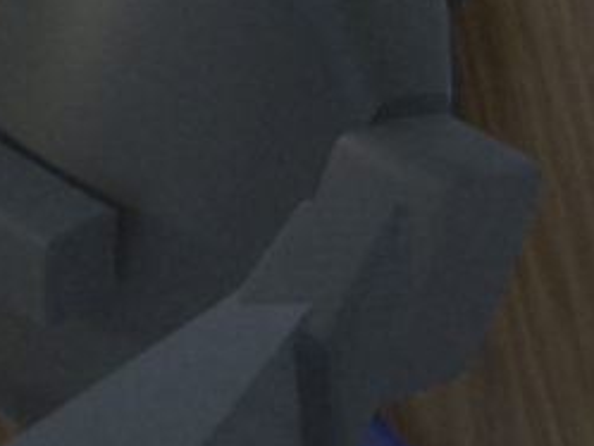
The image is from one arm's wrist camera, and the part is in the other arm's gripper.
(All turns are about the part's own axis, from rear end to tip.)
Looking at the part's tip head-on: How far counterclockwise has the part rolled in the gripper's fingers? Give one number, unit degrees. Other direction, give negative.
-21

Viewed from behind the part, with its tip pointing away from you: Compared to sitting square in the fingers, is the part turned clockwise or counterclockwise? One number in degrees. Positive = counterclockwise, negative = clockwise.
21

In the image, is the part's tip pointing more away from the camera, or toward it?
Toward

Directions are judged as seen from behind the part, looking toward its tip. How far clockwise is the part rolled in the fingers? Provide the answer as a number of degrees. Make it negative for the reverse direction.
-21

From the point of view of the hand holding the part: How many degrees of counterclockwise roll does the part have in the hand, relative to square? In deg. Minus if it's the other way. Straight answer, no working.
21
